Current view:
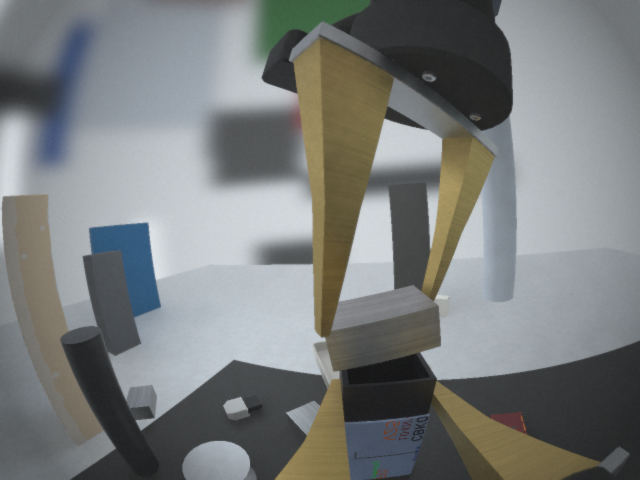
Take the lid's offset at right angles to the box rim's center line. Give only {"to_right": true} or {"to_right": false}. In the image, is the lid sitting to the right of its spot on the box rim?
{"to_right": false}

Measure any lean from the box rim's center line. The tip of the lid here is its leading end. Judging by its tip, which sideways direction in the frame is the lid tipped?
Right

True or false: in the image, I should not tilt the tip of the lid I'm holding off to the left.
False

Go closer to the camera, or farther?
Closer.

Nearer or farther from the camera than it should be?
farther

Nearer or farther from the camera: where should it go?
nearer

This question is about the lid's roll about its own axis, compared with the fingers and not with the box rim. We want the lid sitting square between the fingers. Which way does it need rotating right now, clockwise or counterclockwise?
It needs rotating counterclockwise, by 33°.

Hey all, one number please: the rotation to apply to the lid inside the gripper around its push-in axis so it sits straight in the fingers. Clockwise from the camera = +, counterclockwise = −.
-33°

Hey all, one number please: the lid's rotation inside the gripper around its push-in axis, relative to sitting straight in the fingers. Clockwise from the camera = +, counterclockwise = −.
33°
